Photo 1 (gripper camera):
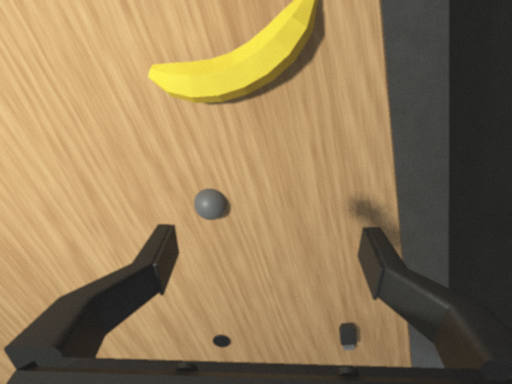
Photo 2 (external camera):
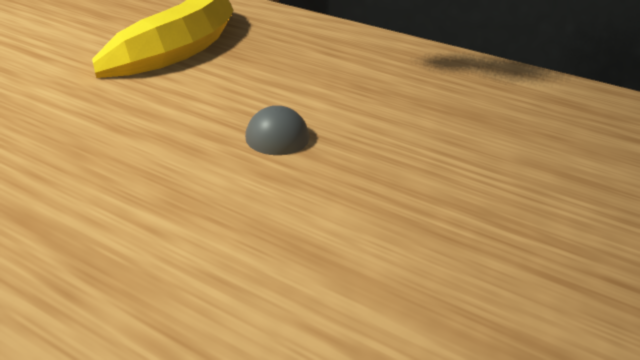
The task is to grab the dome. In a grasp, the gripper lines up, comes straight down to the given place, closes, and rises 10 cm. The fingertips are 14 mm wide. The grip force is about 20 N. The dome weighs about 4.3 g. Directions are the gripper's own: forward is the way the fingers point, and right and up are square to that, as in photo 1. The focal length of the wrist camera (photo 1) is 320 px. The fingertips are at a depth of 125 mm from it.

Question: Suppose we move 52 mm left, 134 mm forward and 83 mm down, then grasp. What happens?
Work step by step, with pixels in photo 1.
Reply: Open fingertips: [169, 220] and [248, 221]
Their height above the table: 10 mm
Way in: clear.
The fingers overlap it by 4 mm from their tips.
They meet a corner or a slope.
That's too steep for friction to hold.
Answer: It slips out of the fingers as they lift.

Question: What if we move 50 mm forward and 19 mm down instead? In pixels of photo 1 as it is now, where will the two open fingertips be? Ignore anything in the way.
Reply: [204, 210] and [332, 211]

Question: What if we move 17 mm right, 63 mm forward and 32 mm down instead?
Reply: [237, 217] and [354, 219]

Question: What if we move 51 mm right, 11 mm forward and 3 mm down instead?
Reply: [305, 231] and [477, 233]

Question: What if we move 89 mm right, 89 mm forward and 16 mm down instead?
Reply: [350, 176] and [461, 177]

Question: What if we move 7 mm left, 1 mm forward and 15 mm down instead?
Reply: [165, 266] and [336, 269]

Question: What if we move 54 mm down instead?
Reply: [192, 330] and [342, 334]

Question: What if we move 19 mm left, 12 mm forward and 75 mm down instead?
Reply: [166, 335] and [298, 338]
